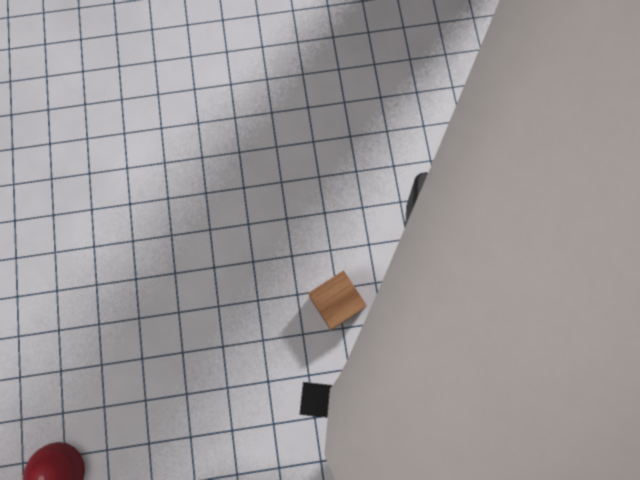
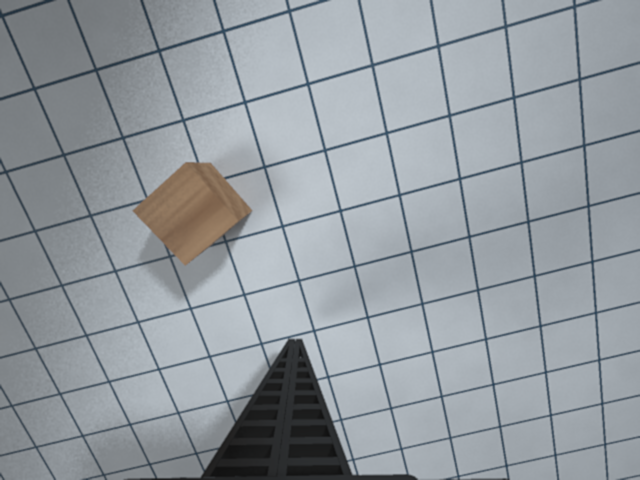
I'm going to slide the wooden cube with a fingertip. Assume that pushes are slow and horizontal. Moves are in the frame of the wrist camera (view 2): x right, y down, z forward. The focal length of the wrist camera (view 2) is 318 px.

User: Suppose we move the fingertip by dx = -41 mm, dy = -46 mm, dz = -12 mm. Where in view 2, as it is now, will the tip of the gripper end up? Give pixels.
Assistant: (187, 233)

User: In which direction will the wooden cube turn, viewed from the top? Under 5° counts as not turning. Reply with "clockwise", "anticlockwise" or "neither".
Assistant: clockwise

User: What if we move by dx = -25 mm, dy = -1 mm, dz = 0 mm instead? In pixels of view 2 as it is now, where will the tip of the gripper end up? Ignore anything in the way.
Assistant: (237, 341)

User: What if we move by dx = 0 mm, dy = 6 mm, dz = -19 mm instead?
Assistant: (291, 376)
